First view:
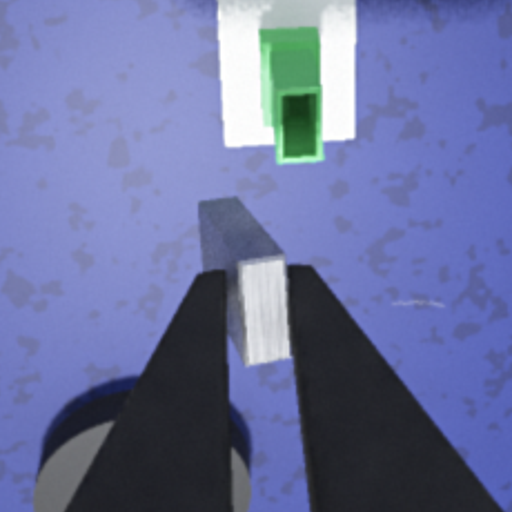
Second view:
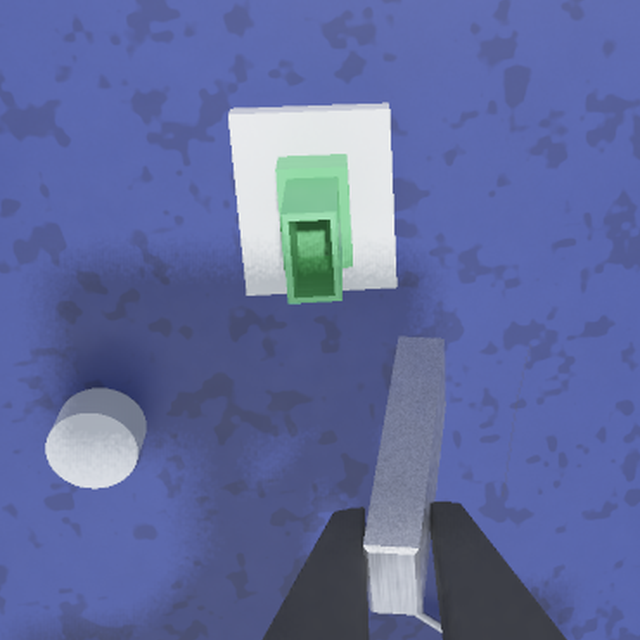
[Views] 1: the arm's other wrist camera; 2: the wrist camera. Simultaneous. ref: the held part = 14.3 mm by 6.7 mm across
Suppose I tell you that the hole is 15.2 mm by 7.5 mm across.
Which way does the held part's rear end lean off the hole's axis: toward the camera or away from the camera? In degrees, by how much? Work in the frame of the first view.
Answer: 17.4 deg toward

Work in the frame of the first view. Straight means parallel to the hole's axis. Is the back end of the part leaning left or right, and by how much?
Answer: Right, 11.2°

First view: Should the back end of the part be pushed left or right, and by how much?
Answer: Left, 11.2°

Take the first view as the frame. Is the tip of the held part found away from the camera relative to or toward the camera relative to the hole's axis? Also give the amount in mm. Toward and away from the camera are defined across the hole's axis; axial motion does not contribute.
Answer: 2.4 mm toward

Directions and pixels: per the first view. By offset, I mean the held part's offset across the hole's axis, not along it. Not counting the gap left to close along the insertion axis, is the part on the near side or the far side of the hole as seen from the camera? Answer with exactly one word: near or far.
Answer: near

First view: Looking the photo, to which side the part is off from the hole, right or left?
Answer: Left

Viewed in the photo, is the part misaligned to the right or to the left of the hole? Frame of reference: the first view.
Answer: Left
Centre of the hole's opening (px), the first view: [299, 126]
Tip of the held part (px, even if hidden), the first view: [219, 239]
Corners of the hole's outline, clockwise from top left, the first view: [281, 95], [316, 93], [317, 156], [283, 158]
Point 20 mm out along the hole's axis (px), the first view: [309, 174]
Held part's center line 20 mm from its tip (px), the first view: [242, 275]
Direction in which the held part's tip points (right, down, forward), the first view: [-0.29, -0.07, 0.95]
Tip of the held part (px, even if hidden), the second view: [423, 369]
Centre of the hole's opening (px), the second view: [312, 259]
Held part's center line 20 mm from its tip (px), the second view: [408, 478]
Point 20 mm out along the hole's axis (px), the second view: [308, 305]
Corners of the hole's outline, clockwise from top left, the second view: [288, 221], [330, 219], [335, 295], [294, 298]
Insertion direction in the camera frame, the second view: [-0.12, -0.38, 0.92]
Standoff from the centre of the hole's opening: 41.8 mm
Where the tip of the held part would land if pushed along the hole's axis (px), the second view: [407, 261]
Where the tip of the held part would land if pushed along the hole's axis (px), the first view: [217, 125]
